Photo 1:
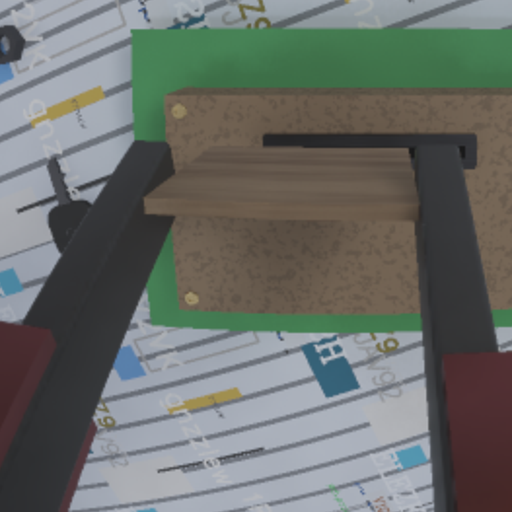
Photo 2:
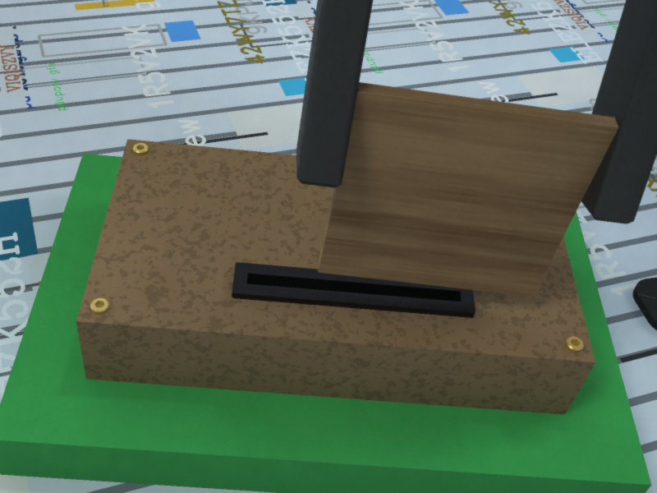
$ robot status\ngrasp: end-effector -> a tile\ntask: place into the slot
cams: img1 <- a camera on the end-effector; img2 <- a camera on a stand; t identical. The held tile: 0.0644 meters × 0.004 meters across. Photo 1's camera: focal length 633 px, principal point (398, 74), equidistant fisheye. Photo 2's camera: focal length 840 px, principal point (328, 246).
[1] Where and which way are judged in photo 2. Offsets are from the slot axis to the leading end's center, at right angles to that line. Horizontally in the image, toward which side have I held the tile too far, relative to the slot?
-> The right.
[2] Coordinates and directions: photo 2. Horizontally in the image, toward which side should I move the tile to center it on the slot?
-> The left.
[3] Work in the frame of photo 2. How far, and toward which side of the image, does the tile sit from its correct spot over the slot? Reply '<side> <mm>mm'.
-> right 20mm
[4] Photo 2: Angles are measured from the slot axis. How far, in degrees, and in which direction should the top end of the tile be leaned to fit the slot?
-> 2° to the left
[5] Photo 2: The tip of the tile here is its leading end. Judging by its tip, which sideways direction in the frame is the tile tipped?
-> Left
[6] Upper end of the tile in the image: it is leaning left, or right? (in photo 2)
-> right
